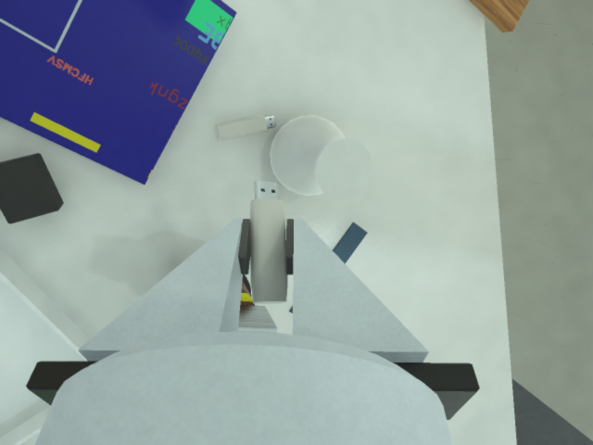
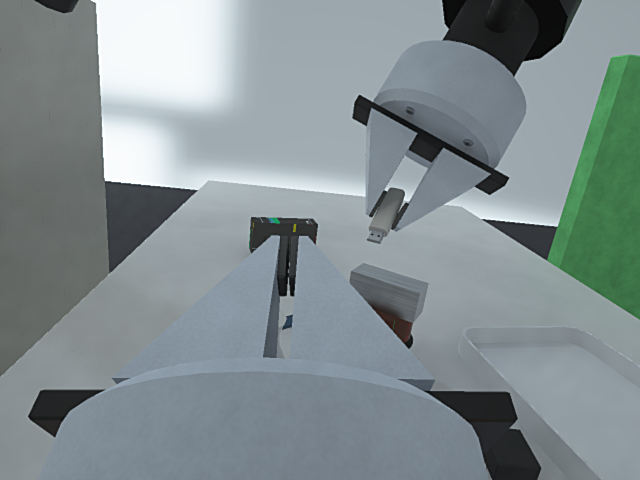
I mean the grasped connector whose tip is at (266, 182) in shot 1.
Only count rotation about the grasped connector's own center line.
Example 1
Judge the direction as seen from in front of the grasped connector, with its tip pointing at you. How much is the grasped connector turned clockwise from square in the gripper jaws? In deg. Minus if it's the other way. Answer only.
-23
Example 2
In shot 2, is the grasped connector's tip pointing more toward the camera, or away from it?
toward
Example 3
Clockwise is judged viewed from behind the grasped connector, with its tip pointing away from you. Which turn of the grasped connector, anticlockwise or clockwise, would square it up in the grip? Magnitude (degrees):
anticlockwise, 23°
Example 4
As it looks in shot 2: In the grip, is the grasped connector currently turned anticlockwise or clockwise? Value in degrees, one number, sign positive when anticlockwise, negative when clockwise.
23
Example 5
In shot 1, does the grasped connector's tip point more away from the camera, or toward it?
away
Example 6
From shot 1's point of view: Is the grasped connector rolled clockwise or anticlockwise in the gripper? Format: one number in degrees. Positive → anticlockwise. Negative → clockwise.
-23
